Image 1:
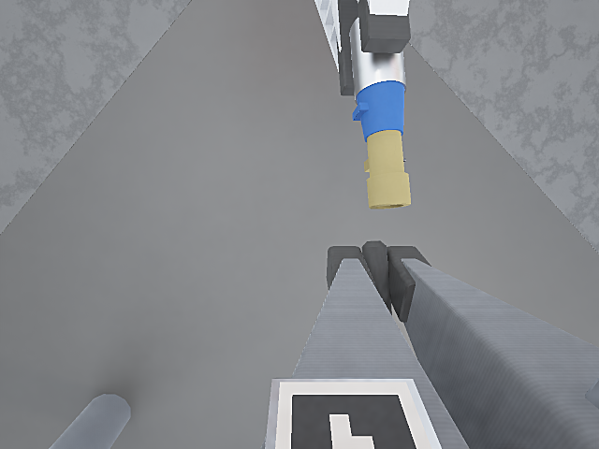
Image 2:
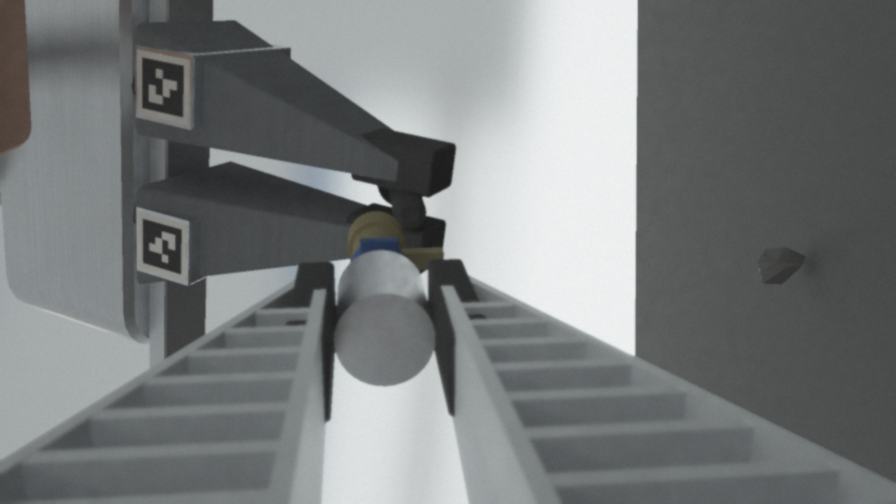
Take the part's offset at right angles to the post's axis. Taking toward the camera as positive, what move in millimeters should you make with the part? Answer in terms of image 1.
-6.3 mm
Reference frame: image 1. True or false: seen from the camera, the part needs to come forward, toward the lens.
False
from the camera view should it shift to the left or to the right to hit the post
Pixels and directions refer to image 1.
to the left
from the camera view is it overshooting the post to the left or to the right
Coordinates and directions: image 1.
to the right
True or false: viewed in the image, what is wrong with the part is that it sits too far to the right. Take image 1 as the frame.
True
